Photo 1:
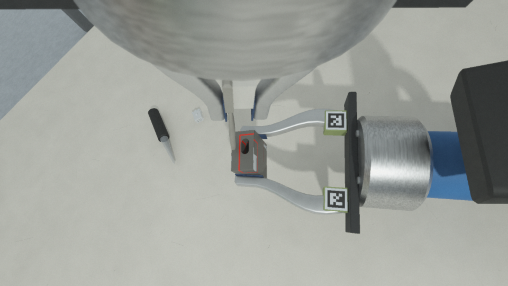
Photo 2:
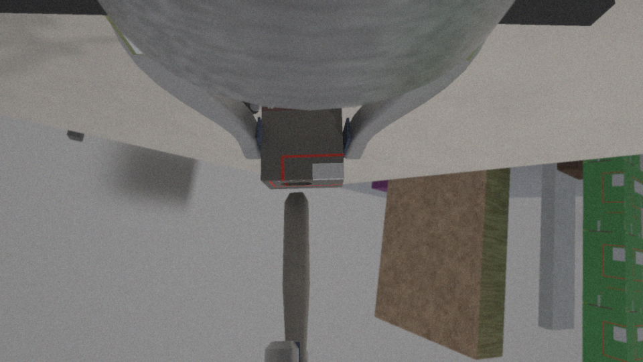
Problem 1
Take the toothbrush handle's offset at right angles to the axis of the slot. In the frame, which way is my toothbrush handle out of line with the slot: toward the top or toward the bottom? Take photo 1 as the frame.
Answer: top

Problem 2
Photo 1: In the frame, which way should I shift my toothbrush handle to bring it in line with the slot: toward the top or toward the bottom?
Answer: bottom

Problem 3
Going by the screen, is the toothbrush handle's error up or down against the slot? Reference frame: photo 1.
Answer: The error is up on the screen.

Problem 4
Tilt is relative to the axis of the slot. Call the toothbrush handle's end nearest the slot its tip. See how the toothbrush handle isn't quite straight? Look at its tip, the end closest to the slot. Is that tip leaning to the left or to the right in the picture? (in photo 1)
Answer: Left

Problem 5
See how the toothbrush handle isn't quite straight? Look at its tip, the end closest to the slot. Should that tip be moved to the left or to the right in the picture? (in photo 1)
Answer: Right

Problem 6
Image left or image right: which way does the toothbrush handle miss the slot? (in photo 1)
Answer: Image left

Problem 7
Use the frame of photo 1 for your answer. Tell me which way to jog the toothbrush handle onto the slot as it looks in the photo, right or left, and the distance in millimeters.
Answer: Right, 8.4 millimeters
